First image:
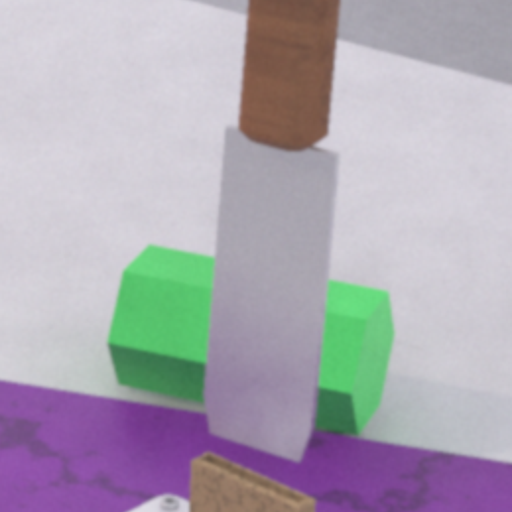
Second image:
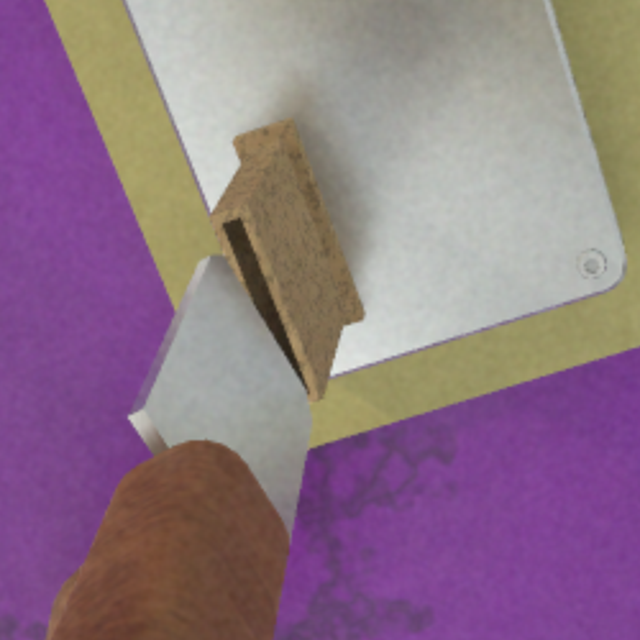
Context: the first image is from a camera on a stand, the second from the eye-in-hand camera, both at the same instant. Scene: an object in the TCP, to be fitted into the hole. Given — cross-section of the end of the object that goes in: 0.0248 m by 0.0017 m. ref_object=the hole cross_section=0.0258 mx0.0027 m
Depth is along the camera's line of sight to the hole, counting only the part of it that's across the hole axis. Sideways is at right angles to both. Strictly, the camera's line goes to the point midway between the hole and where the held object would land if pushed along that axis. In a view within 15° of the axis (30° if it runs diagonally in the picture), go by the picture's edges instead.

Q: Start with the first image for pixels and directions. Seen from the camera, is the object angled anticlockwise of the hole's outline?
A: Yes
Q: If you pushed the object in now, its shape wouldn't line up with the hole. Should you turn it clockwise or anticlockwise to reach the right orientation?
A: Turn it clockwise.
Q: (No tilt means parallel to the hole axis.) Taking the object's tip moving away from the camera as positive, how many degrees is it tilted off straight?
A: -2°
